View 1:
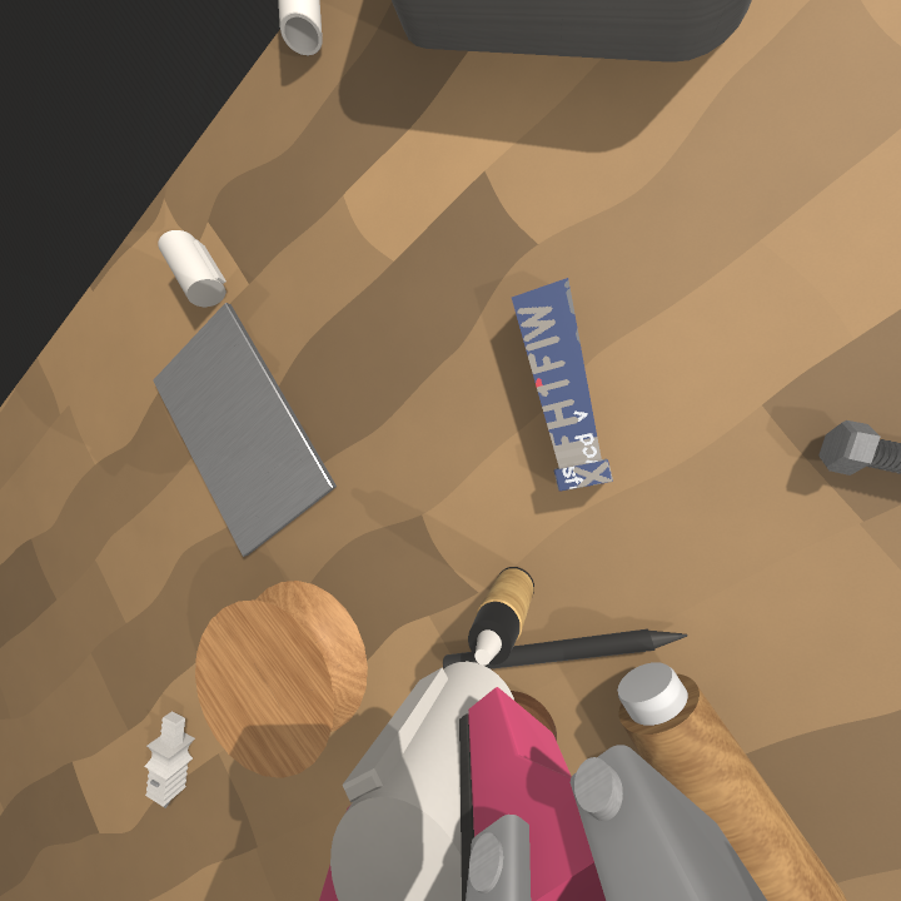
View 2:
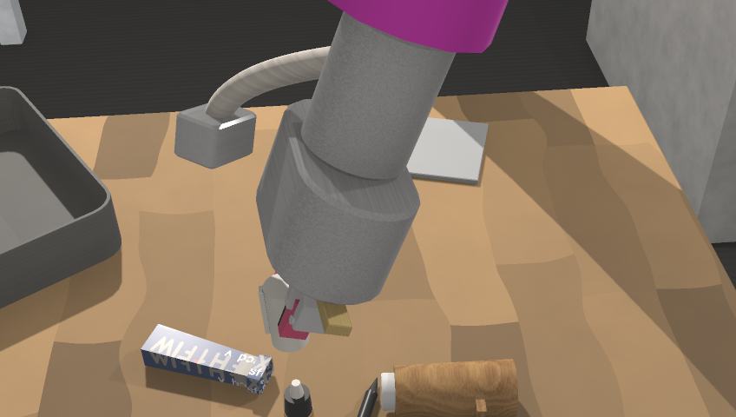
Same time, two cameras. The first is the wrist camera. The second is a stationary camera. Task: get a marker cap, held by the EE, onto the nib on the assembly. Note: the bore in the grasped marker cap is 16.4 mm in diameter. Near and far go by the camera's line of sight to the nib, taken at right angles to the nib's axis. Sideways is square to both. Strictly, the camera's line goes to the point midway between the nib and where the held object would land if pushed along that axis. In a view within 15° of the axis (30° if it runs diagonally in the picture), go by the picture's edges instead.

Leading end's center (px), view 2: (290, 338)
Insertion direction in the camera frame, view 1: [0.32, -0.01, 0.95]
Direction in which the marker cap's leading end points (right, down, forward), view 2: [0.06, 0.79, 0.61]
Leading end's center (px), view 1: (472, 708)
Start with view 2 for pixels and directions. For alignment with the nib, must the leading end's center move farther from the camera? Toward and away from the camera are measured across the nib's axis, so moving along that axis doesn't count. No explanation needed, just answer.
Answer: No
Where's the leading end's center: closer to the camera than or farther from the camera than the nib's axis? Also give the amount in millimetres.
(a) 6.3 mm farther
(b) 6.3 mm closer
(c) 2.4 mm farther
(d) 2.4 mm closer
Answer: a
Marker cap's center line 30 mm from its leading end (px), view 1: (422, 825)
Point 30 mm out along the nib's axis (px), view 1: (451, 726)
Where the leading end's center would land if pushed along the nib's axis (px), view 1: (497, 645)
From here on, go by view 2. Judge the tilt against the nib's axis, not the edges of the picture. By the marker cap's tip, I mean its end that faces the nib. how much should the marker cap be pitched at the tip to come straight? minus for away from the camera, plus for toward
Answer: -3°
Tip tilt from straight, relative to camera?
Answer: 3° toward the camera.
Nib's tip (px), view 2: (295, 382)
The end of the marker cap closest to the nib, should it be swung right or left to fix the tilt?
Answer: It should be swung left.
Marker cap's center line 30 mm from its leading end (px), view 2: (284, 297)
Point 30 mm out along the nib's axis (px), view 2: (292, 346)
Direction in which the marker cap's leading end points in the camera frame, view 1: [0.30, 0.06, 0.95]
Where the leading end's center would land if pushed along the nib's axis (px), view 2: (294, 373)
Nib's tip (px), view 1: (482, 657)
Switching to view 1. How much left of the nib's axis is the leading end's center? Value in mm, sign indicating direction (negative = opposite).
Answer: -2.6
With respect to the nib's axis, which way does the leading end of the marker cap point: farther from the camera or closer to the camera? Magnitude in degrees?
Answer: Farther, 4°
